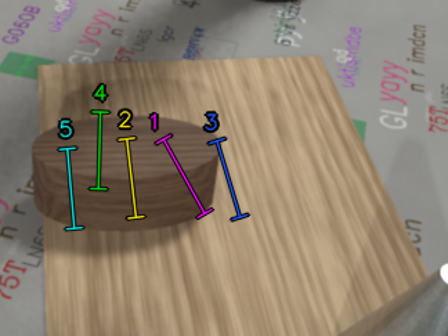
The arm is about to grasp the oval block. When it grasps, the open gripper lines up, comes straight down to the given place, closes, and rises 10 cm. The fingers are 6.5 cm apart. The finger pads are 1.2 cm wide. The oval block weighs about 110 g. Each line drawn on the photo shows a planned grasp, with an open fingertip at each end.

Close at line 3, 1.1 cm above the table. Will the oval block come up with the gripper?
No
